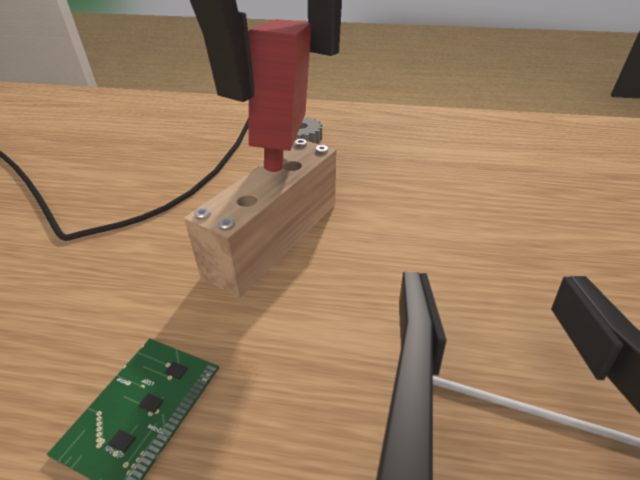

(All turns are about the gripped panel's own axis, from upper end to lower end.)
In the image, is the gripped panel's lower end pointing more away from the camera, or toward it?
Away

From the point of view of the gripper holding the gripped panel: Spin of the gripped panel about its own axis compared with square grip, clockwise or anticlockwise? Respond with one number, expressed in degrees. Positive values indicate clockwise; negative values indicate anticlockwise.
-27

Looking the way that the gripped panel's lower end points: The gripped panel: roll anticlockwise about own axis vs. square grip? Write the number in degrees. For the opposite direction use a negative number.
27
